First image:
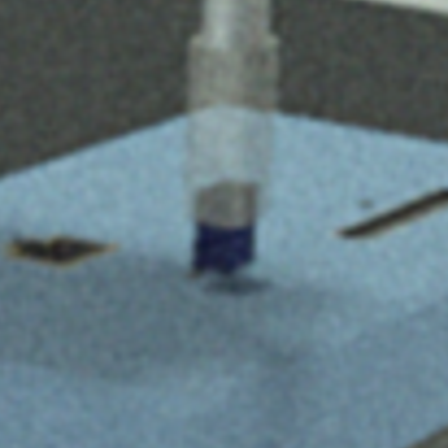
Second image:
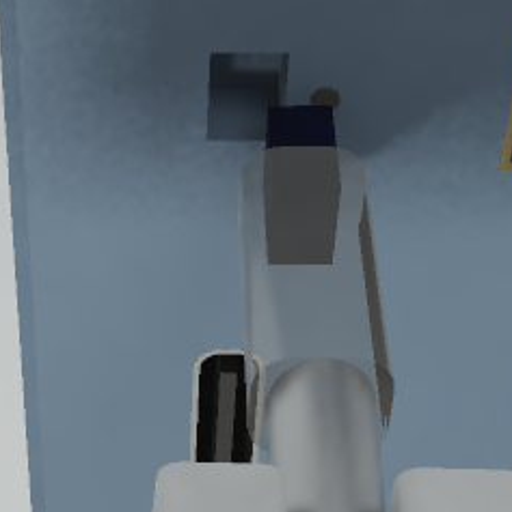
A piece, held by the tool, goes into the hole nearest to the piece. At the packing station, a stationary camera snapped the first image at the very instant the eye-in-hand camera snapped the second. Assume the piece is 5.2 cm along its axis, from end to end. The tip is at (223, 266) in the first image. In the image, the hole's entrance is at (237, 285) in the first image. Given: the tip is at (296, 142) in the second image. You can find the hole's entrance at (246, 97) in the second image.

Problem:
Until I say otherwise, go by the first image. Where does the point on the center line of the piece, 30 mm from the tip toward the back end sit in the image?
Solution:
(236, 7)
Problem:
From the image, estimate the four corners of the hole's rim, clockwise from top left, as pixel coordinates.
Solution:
(198, 288), (232, 274), (275, 282), (241, 297)
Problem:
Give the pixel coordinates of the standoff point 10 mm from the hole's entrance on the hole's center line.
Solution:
(243, 198)
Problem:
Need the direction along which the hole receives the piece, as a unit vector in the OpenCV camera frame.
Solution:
[-0.08, 0.99, 0.10]
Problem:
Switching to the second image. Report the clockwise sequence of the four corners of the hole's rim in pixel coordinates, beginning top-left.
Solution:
(210, 52), (289, 52), (281, 141), (206, 140)
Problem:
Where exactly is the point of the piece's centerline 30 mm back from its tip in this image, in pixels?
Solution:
(324, 456)
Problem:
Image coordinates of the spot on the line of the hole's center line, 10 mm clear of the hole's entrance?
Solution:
(250, 190)
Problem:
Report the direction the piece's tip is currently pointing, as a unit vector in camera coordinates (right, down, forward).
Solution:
[0.11, -0.70, 0.71]
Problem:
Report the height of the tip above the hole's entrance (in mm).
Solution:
1 mm
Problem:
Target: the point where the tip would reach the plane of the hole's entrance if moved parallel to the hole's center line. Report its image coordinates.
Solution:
(295, 135)
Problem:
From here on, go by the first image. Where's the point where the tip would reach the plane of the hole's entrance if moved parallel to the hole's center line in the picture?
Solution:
(222, 273)
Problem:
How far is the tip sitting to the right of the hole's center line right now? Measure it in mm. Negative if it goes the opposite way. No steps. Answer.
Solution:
-2
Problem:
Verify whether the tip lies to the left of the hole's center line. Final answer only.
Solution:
yes
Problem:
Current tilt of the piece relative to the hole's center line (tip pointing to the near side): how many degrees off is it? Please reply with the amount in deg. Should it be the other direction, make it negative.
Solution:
-1
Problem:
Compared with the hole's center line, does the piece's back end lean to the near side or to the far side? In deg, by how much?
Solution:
near side, 1°
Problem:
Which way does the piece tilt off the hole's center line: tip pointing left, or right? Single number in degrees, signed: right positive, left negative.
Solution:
1
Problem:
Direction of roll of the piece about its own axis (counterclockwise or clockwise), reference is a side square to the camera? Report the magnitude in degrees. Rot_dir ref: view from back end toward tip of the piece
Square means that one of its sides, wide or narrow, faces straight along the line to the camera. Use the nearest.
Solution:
Unclear from this view: probably between 37° clockwise and 5° clockwise. I'd look again from closer, or from another side.
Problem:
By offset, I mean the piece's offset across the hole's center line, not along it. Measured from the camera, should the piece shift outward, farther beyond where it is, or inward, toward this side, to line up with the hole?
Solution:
Inward
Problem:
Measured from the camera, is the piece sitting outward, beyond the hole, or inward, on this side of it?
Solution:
Outward
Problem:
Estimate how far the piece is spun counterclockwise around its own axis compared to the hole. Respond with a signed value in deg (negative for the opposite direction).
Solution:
0
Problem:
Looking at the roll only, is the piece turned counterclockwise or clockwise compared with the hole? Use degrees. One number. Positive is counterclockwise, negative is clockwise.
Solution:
0
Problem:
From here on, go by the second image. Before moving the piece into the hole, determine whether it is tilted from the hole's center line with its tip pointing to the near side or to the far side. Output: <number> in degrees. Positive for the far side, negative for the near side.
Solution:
1
